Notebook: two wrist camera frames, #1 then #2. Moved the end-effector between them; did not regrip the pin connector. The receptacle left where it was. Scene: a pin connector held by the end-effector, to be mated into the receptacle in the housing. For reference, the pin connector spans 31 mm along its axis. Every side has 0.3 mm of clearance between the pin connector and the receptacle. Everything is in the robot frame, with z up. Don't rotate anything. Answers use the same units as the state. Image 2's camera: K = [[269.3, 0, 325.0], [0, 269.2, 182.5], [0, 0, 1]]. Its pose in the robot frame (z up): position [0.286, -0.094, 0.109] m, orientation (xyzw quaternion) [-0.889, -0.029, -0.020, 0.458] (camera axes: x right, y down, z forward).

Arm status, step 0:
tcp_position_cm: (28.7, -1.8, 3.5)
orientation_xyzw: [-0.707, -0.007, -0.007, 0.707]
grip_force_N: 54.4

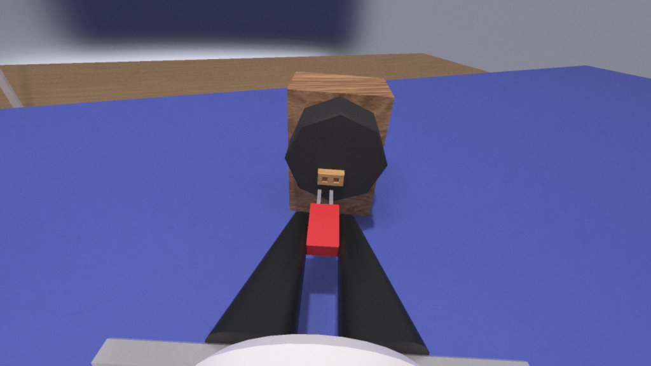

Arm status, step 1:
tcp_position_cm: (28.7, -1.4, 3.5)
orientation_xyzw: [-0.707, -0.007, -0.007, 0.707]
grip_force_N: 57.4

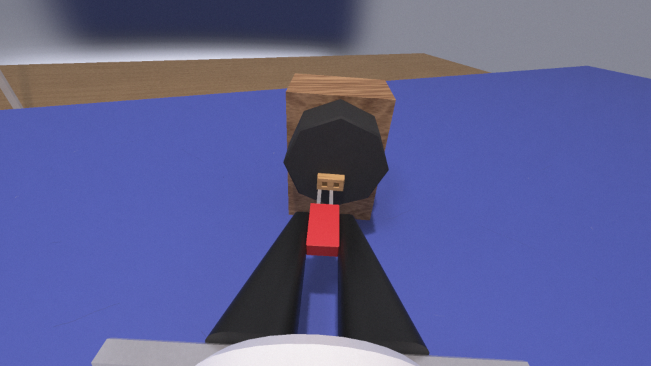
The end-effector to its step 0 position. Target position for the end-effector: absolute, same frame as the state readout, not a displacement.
(28.7, -1.8, 3.5)
